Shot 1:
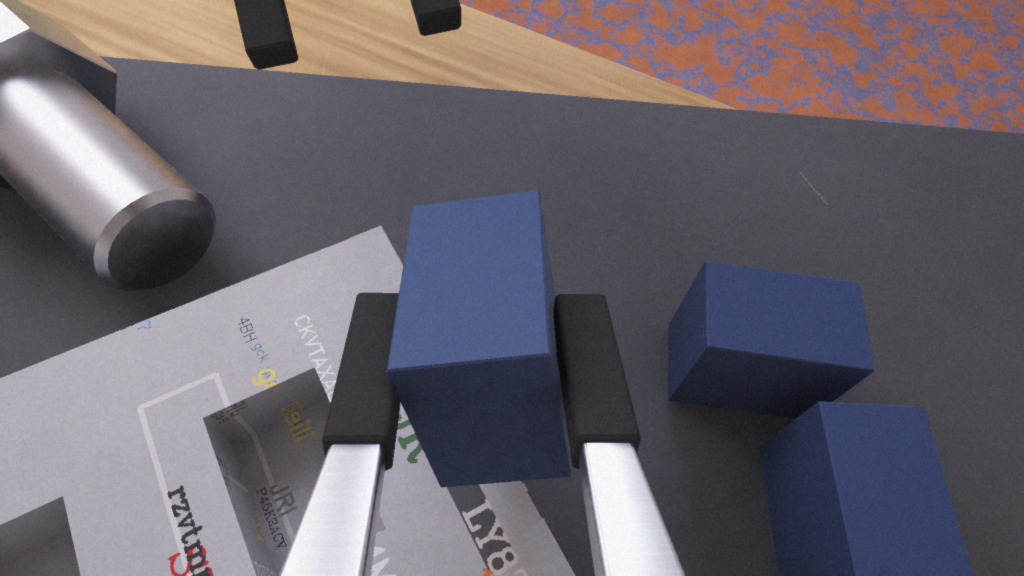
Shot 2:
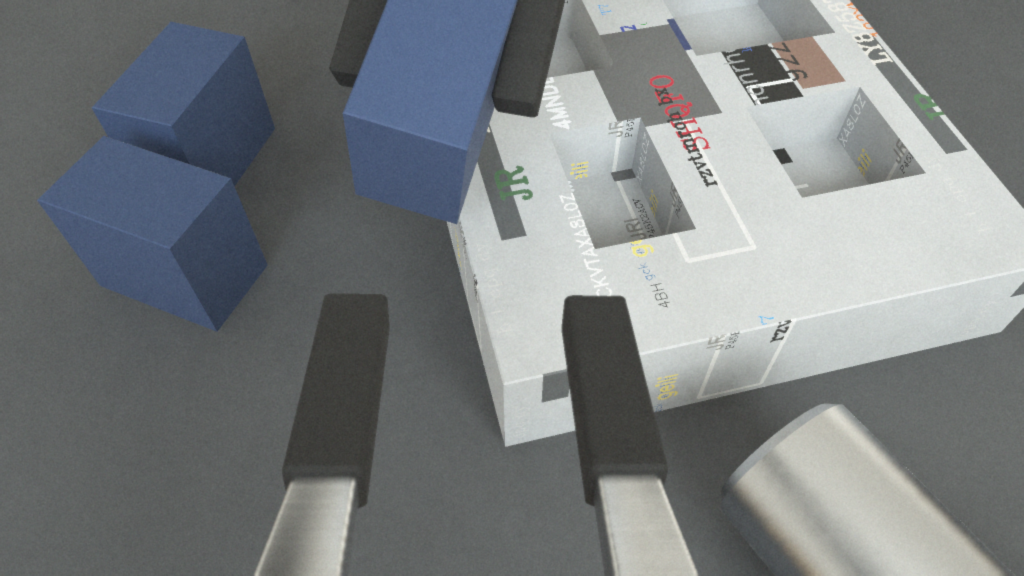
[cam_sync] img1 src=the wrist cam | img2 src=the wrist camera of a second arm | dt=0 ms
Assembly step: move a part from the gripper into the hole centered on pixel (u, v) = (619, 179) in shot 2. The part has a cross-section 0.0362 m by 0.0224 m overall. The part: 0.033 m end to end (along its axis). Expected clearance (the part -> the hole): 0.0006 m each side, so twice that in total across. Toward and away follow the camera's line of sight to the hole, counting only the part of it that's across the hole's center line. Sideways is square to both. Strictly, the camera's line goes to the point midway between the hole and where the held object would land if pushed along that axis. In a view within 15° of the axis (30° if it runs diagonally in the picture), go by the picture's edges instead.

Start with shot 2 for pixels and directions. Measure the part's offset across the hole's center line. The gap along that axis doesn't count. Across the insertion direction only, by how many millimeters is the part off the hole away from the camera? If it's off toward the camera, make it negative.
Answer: -1 mm

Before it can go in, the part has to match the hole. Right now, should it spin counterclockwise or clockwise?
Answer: counterclockwise

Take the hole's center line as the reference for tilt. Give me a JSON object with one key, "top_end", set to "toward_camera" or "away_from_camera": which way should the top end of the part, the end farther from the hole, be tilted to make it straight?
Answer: {"top_end": "away_from_camera"}

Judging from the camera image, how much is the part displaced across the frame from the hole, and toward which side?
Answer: 43 mm toward the left

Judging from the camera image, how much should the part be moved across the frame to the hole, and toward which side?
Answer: 43 mm toward the right

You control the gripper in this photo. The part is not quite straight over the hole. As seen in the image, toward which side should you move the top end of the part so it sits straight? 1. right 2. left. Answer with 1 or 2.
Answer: 2

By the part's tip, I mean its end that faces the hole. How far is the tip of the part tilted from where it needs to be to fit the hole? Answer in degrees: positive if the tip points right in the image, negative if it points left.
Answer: -8°

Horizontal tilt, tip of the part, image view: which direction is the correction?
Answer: Right
